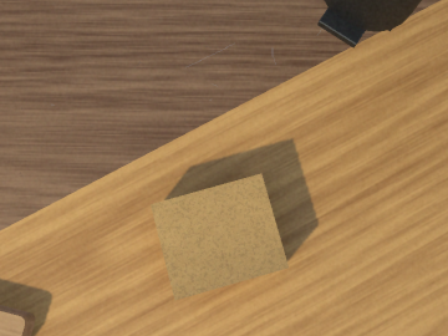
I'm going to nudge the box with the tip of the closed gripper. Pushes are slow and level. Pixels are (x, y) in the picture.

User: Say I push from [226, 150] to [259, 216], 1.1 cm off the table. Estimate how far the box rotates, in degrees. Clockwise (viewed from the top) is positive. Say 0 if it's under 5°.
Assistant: 41

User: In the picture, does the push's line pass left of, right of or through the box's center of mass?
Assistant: Right of it

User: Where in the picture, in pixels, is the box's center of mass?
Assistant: [219, 236]

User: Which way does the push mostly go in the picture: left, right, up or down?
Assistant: down
